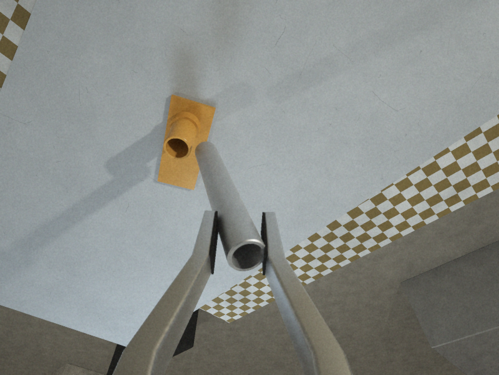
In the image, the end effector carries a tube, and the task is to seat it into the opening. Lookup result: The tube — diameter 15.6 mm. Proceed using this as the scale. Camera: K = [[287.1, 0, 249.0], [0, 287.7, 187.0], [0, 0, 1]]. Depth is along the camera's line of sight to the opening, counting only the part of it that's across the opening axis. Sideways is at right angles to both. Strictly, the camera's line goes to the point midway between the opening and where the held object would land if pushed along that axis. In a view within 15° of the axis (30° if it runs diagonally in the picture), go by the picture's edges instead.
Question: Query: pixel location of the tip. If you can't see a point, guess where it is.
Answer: (206, 152)
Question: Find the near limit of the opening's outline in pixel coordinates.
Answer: (179, 138)
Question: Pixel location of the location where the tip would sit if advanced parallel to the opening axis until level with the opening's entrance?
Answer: (206, 150)
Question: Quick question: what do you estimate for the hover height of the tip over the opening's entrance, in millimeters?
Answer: 2.6
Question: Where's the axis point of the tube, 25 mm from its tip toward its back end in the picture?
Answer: (211, 166)
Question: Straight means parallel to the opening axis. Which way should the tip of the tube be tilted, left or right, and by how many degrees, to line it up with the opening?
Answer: Right, 11 degrees
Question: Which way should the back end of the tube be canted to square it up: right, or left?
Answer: It should be canted left.
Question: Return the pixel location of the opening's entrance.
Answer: (177, 148)
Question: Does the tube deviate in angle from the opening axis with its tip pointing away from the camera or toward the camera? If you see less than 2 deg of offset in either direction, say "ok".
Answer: away
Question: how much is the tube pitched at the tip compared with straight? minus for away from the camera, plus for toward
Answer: -14°
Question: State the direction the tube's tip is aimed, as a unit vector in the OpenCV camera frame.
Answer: [-0.27, -0.46, 0.84]
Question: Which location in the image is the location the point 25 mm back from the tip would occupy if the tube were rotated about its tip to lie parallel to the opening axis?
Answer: (201, 172)
